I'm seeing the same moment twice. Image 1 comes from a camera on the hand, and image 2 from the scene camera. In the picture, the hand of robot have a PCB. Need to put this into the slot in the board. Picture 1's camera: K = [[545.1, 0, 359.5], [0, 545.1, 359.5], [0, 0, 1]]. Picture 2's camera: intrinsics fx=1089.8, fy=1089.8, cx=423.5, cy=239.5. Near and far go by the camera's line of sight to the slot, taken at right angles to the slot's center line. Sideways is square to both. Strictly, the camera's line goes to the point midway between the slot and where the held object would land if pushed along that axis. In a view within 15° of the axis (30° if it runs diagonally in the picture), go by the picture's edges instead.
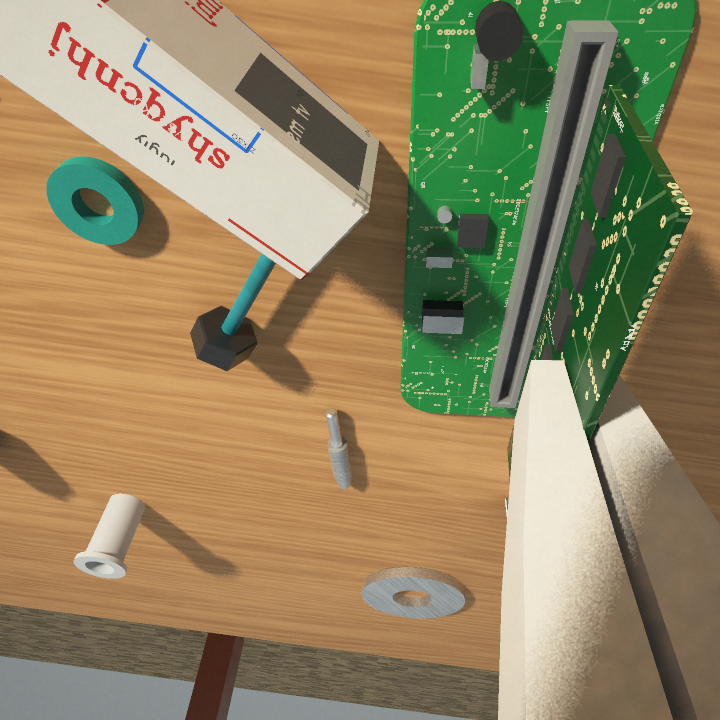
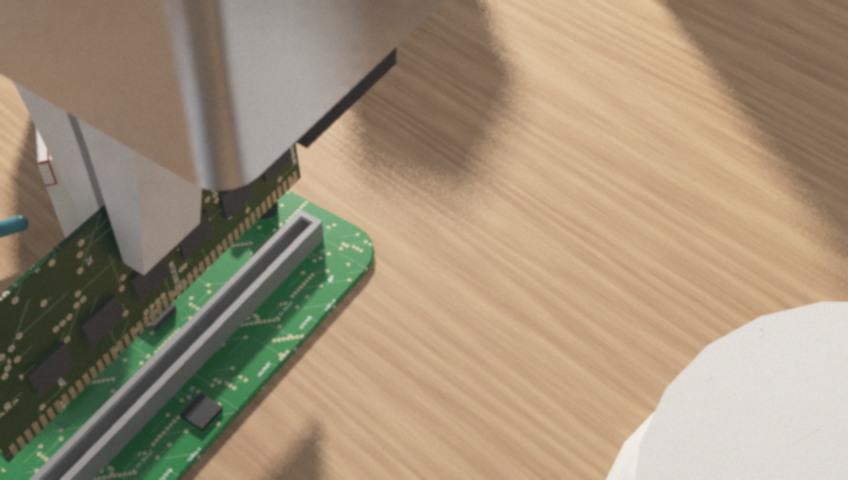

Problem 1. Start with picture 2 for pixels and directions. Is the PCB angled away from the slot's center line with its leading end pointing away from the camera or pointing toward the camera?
toward
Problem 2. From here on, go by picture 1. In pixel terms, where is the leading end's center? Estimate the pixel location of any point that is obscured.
[547, 318]
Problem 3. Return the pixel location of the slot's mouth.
[536, 271]
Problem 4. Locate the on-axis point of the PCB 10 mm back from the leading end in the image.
[552, 350]
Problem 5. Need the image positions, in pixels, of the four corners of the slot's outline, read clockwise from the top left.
[582, 50], [601, 50], [510, 401], [499, 400]
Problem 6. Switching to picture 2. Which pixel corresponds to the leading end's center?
[167, 304]
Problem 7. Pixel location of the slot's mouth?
[180, 347]
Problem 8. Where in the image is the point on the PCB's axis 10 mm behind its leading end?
[158, 275]
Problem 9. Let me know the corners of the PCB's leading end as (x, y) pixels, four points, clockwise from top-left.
[12, 450], [290, 181], [295, 184], [17, 454]
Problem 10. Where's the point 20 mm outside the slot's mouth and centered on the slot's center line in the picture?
[165, 295]
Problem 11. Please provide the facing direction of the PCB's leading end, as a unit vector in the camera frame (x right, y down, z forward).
[0.02, 0.66, 0.75]
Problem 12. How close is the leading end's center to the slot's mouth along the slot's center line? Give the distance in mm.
16.8 mm
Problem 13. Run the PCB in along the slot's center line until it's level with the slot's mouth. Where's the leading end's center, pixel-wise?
[180, 347]
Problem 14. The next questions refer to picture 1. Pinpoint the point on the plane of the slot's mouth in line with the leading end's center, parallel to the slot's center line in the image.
[536, 271]
